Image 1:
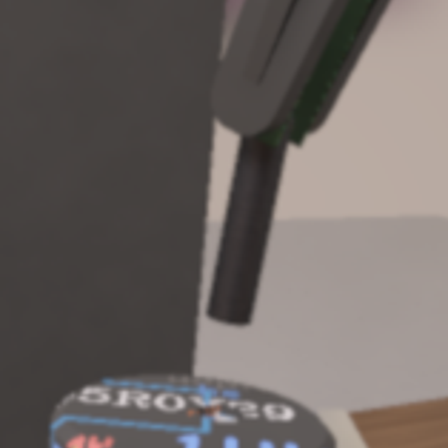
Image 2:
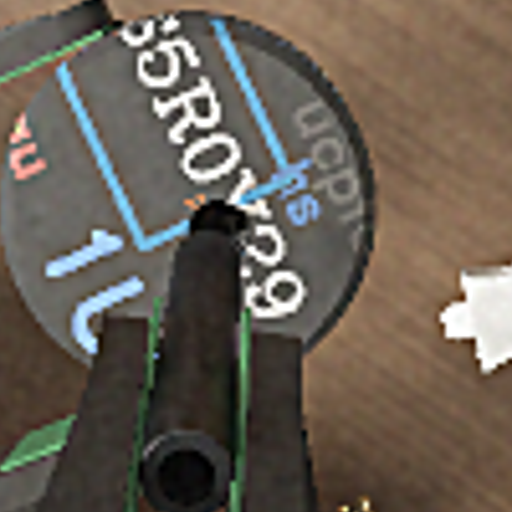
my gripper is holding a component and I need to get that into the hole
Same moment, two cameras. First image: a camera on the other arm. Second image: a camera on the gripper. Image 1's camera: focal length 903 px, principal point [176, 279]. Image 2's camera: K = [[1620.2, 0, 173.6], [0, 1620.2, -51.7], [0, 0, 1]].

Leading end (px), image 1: [228, 318]
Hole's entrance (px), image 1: [220, 412]
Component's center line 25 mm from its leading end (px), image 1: [258, 169]
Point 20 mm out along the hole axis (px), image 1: [231, 298]
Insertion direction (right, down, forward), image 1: [-0.08, 0.98, 0.20]
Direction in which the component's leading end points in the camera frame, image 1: [-0.17, 0.95, 0.25]
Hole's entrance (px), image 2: [219, 232]
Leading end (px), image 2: [206, 262]
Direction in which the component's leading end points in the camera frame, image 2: [0.05, -0.12, 0.99]
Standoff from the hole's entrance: 17.0 mm
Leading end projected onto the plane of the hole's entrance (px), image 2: [209, 234]
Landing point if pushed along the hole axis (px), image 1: [219, 415]
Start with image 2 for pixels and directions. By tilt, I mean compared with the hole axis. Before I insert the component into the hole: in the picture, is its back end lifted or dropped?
Dropped
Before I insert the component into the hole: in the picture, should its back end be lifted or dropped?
Lifted
